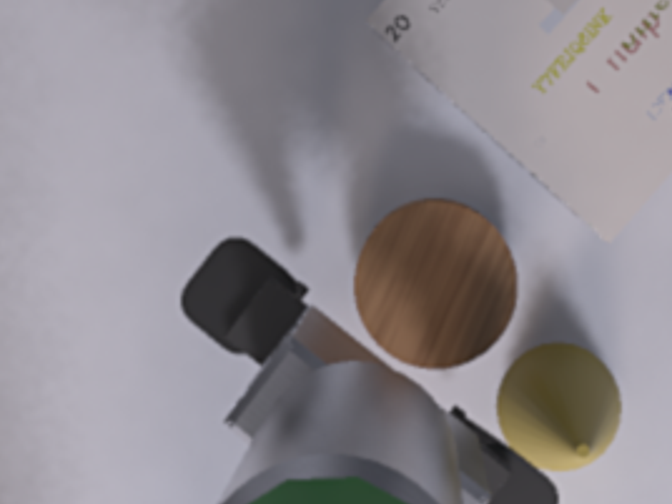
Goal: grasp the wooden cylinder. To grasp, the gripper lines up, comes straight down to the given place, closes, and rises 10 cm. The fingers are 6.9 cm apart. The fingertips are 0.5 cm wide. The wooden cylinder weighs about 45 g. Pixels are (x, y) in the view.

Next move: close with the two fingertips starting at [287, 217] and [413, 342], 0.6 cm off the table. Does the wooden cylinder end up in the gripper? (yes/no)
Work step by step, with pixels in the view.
Way in: a finger hits the wooden cylinder at [409, 361].
Answer: no
